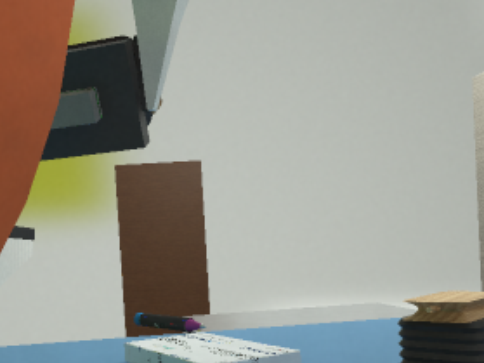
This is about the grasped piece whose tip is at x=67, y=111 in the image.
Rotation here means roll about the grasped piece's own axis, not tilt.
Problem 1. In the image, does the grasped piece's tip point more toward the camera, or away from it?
Toward

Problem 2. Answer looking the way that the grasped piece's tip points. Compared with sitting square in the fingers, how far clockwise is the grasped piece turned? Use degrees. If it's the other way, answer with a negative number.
0
